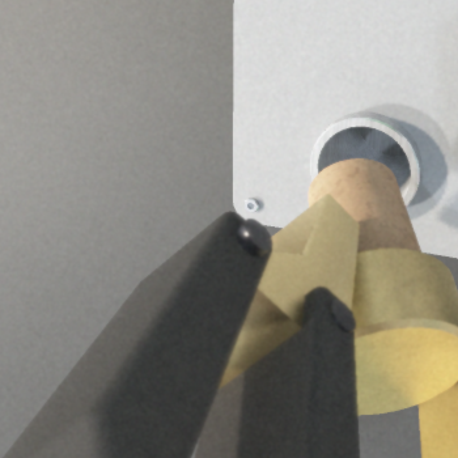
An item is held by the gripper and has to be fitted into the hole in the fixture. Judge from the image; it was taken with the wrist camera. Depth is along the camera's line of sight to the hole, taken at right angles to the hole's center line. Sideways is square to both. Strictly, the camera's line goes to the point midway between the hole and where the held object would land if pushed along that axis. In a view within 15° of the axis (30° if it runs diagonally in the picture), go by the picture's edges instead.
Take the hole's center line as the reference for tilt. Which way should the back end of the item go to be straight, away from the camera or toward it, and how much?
Toward the camera, 11.8 degrees.
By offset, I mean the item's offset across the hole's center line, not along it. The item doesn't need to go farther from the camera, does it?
Yes, it does.
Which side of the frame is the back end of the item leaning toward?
Right
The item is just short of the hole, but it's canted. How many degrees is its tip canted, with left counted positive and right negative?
+29.1°
